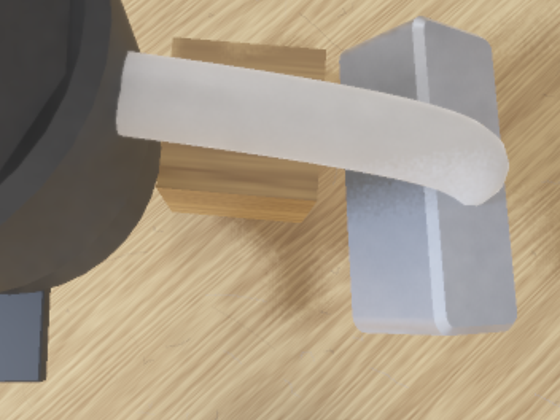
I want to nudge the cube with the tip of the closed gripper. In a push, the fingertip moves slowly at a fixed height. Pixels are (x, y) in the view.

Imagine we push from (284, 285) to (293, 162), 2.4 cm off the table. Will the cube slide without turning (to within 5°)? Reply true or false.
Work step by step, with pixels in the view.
In the view, it goes mostly up.
The center of mass is at (242, 137).
The push's line passes right of the center of mass.
Pushing up, right of the center of mass, turns it counterclockwise.
Answer: false
